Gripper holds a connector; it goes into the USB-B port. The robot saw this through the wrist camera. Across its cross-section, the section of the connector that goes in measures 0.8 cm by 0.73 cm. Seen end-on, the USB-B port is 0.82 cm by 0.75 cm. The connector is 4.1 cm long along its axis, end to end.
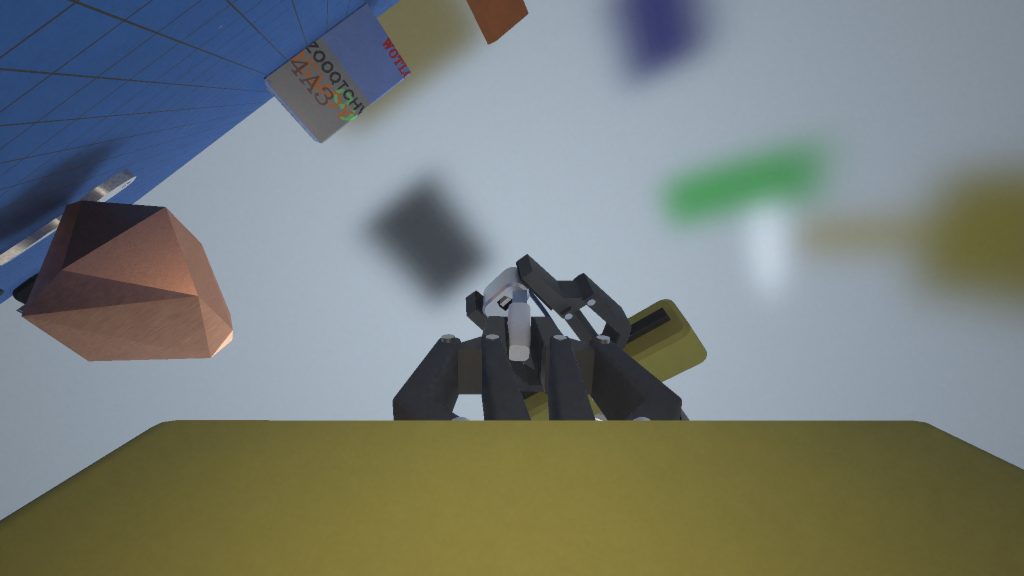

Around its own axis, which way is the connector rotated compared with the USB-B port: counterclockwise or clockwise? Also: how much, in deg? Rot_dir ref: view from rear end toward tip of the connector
42.0 degrees counterclockwise

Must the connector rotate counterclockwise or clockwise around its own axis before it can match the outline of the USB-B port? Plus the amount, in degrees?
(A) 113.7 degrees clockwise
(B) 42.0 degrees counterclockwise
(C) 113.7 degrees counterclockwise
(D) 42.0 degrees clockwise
D

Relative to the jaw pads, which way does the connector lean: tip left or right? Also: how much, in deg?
3.4 degrees right

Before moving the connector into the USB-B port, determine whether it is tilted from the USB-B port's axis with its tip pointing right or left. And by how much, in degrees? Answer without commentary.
2.9 degrees right

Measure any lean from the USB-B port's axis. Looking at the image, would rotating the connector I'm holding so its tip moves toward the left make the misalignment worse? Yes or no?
No

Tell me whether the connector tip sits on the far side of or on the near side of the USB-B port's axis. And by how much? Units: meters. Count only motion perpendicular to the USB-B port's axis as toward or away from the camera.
0.0076 m to the near side

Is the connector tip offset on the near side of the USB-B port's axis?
Yes

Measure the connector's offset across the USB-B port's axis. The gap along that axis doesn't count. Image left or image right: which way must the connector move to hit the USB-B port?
Image left

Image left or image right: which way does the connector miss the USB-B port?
Image right

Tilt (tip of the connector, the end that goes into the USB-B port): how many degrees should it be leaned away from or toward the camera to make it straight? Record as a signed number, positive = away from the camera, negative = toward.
2.8°

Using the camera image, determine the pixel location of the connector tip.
(519, 295)

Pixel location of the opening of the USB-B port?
(505, 302)

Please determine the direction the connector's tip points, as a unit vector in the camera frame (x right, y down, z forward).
[0.04, -0.61, 0.79]

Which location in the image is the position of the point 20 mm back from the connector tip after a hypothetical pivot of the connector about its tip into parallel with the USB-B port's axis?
(521, 319)

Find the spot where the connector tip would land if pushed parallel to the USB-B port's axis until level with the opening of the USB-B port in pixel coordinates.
(519, 290)
